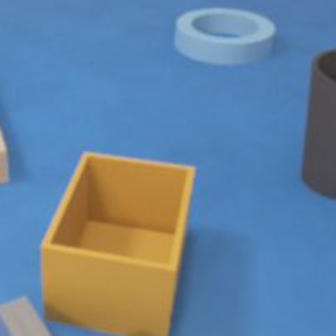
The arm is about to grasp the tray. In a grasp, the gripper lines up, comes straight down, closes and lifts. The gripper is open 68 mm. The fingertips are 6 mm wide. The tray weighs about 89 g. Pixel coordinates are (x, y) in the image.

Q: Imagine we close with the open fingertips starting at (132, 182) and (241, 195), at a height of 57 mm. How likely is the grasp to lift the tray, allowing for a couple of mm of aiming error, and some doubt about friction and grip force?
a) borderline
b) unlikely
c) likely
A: a
